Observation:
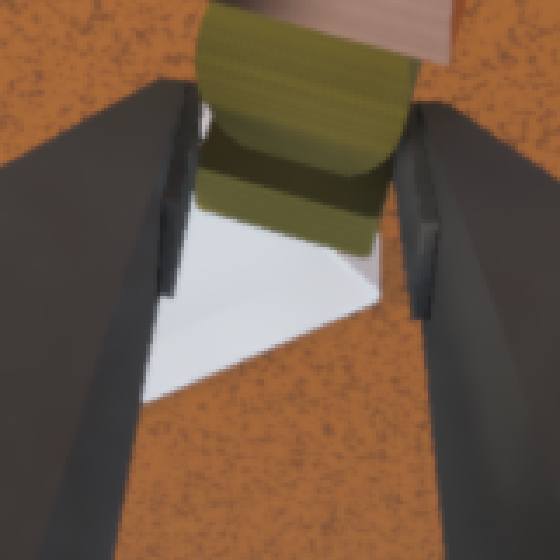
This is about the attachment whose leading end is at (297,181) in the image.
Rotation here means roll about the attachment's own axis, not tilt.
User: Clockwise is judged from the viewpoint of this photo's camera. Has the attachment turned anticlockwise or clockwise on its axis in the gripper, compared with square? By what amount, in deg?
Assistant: 13° clockwise
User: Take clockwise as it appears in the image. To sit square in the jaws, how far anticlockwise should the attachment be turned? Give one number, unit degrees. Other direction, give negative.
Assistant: 13
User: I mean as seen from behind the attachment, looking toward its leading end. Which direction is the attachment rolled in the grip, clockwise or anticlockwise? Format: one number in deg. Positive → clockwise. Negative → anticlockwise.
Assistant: 13
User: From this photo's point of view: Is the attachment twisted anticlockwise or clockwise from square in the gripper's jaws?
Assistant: clockwise
